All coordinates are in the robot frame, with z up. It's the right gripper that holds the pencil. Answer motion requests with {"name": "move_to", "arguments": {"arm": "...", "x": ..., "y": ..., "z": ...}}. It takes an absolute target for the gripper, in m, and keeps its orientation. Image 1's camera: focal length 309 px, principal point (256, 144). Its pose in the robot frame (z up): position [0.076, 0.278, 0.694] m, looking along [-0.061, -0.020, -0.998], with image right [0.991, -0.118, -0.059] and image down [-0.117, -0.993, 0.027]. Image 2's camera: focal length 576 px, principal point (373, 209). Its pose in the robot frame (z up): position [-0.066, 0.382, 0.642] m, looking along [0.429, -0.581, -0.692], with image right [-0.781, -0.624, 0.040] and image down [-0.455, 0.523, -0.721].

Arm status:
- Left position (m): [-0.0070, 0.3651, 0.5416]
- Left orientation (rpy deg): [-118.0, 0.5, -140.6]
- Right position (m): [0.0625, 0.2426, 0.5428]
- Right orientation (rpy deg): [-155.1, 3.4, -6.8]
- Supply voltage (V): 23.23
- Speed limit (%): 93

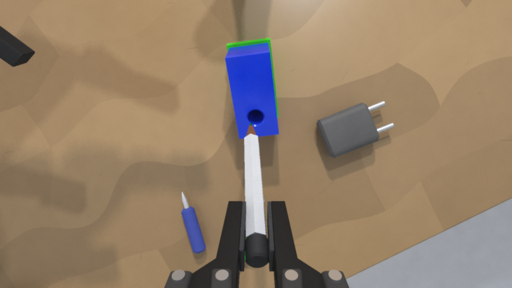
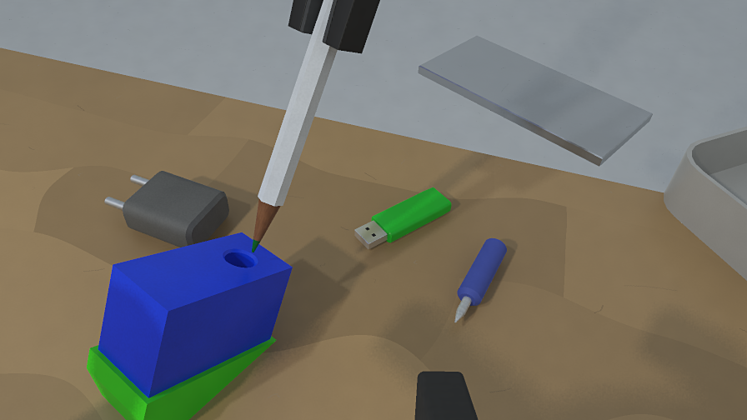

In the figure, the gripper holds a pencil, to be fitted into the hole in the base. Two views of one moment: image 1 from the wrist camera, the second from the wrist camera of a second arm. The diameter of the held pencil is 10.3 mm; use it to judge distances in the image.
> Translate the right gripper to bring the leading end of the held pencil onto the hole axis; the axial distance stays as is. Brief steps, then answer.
Now at [0.0625, 0.2426, 0.5428]
Move by [0.0038, 0.0015, 0.0007]
x: 0.0625 + 0.0038 = 0.0663
y: 0.2426 + 0.0015 = 0.2441
z: 0.5428 + 0.0007 = 0.5435
Answer: {"name": "move_to", "arguments": {"arm": "right", "x": 0.0663, "y": 0.2441, "z": 0.5435}}
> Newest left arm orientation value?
[-118.0, 0.5, -140.6]
